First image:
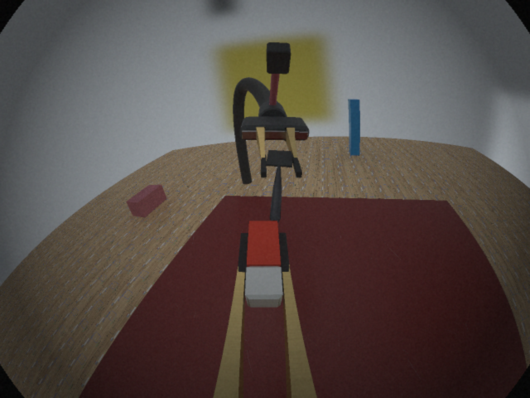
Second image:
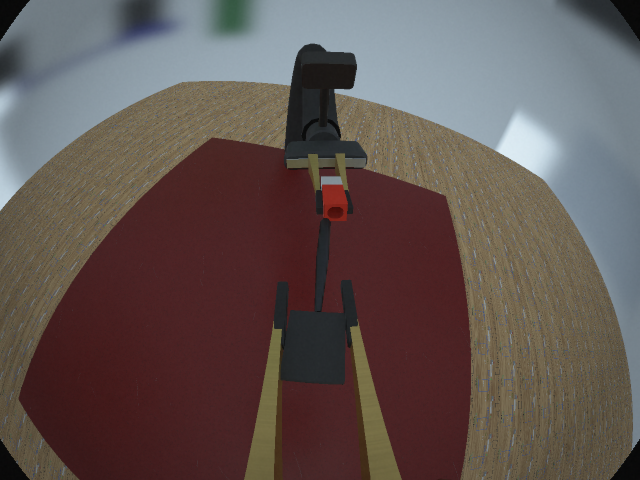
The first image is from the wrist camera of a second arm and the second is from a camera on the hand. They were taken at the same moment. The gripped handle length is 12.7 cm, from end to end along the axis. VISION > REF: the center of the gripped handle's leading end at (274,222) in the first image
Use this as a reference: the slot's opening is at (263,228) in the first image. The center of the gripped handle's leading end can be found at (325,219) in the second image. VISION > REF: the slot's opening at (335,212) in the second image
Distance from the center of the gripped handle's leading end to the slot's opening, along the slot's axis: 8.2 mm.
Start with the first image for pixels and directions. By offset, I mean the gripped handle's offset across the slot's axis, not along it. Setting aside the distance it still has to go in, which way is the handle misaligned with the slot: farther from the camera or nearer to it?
Farther

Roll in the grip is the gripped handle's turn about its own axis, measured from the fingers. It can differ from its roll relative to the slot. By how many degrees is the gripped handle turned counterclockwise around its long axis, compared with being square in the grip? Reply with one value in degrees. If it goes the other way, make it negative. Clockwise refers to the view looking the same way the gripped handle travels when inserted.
0

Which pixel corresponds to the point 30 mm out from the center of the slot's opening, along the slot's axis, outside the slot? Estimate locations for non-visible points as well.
(263,202)

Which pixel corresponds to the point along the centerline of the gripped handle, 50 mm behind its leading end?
(277,184)

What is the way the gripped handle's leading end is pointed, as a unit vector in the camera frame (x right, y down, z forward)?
[-0.09, 0.63, -0.77]

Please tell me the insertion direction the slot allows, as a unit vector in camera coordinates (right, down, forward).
[0.01, 0.64, -0.77]

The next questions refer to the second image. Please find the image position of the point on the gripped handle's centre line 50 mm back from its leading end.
(322,263)

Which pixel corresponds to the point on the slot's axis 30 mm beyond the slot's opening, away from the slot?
(339,234)

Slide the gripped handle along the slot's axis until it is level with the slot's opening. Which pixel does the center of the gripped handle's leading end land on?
(325,214)

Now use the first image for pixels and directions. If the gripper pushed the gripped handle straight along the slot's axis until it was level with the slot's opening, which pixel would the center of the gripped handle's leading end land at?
(275,230)
